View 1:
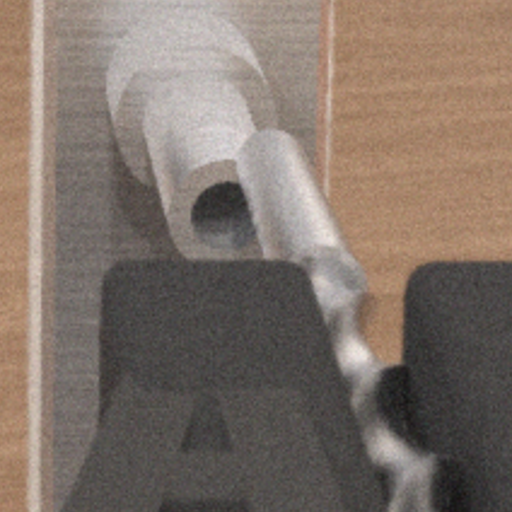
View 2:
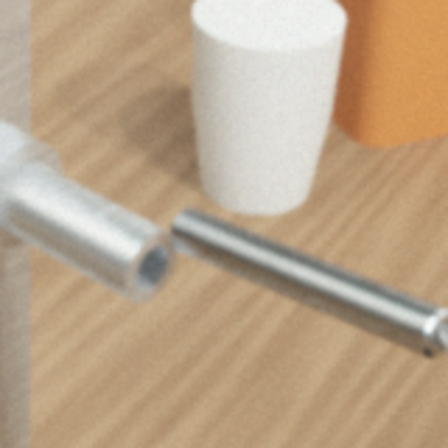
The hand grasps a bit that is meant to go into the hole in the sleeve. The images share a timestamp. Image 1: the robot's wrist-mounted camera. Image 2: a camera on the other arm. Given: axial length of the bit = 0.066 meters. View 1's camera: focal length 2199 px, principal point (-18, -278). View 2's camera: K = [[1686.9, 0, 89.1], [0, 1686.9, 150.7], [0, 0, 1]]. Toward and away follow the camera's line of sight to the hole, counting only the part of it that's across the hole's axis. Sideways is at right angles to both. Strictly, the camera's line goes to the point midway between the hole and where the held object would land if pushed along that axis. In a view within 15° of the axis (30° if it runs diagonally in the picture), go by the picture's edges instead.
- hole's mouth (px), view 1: (227, 216)
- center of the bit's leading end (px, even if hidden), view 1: (271, 163)
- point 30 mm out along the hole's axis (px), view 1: (303, 445)
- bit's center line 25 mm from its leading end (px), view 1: (313, 267)
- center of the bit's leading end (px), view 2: (183, 228)
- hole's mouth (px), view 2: (152, 267)
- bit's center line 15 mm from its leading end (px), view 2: (305, 278)
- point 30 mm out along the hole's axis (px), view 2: (418, 413)
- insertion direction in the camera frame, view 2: [-0.72, -0.37, 0.58]
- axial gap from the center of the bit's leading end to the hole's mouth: 1.5 mm
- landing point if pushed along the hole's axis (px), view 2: (171, 221)
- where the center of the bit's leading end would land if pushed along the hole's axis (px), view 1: (267, 154)
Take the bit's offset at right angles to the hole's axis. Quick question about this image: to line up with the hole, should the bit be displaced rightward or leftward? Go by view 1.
It should be displaced leftward.
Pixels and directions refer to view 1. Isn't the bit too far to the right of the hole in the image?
Yes
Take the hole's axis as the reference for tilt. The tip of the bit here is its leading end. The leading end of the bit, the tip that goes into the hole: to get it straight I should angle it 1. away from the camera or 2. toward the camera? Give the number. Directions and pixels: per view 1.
2
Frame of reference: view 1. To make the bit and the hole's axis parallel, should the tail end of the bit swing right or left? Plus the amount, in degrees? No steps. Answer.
0.3° right
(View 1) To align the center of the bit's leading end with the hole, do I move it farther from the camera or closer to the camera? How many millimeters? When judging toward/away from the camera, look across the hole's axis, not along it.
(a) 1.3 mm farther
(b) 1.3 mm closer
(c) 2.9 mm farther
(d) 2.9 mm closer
c
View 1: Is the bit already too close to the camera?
Yes
